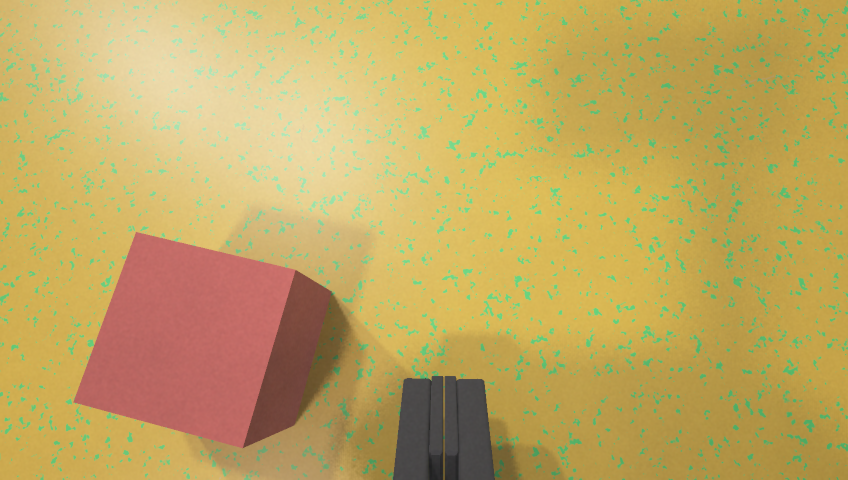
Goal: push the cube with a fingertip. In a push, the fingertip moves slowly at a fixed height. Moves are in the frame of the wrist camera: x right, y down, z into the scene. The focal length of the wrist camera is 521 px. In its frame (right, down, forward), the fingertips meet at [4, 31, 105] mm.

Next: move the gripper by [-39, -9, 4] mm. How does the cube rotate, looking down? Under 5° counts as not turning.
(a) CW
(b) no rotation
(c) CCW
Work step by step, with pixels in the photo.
The push goes from [443, 394] to [256, 346].
In the photo, it goes mostly left.
The center of mass is at [223, 338].
The push's line passes through the center of mass.
Pushing left, through the center of mass, slides it with almost no turn.
Answer: b

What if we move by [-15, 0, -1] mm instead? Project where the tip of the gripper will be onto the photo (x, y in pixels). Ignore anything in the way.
[368, 396]

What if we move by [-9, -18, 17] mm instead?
[402, 296]

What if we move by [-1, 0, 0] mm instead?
[436, 394]
